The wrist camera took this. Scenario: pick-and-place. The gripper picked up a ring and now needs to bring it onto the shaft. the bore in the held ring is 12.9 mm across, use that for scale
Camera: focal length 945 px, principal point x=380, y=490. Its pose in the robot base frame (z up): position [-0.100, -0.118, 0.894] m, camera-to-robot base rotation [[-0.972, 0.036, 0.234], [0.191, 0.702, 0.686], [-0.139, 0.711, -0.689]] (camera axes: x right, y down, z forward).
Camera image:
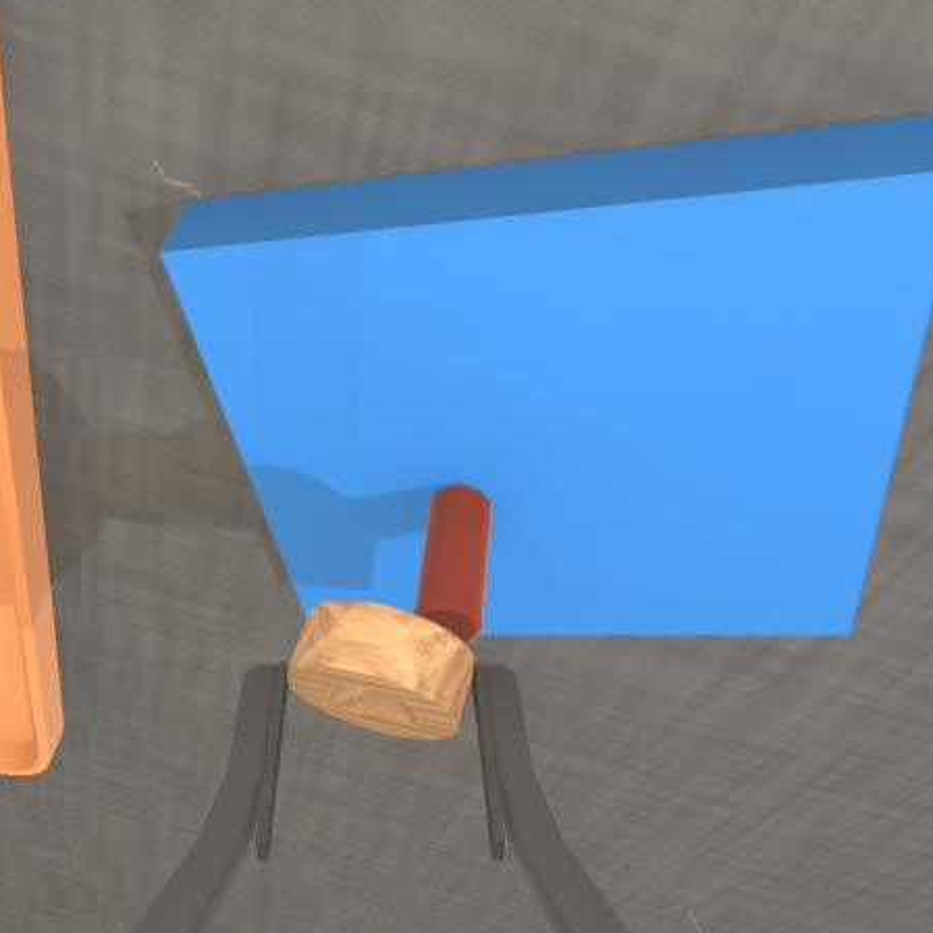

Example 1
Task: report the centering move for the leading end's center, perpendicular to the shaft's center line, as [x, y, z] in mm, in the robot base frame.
[-7.1, 2.5, 0.0]

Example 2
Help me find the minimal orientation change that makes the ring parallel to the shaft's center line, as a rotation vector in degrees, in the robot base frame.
[12, -11, 0]

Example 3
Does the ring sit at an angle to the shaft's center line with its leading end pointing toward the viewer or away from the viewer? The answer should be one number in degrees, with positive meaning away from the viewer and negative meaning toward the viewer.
-14

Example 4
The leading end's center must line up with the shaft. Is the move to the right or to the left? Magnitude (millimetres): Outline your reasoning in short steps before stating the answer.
Leading end at x=390, y=639, shaft at x=446, y=627
Gap along the axis ≈ 3.9 mm
Pushed straight on, it lands at x=394, y=616
Its miss has a component of 53.5 px to the left
Scale that way ≈ 7.15 px/mm
Offset = 53.5 / 7.15 = 7.5 mm
So: Right, 7.5 mm

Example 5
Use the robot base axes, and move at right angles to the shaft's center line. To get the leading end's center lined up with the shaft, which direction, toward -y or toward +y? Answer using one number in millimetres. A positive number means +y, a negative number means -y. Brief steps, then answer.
Move to the right ≈ 7.5 mm, along [-0.97, 0.24, 0.00]
Move away from the viewer ≈ 0.7 mm, along [0.24, 0.97, 0.00]
y: 7.5 × 0.24 + 0.7 × 0.97 = 2.5 mm
So: 2.5

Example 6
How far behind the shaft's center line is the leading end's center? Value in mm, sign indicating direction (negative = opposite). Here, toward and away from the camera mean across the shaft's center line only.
-0.7

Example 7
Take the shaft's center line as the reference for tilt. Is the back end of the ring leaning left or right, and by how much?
Left, 8°

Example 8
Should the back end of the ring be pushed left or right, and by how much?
Right, 8°

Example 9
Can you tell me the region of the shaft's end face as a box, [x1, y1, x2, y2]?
[417, 609, 476, 644]

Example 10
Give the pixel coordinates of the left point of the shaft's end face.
x=418, y=623

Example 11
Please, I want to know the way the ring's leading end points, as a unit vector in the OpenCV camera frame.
[0.28, -0.83, 0.48]

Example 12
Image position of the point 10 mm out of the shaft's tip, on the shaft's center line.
x=440, y=688

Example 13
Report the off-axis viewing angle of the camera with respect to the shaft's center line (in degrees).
54 deg

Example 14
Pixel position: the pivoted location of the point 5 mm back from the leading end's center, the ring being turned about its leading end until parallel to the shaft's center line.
x=385, y=670

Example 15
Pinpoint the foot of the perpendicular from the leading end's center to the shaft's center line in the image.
x=444, y=650

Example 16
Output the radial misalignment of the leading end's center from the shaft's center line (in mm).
7.5 mm
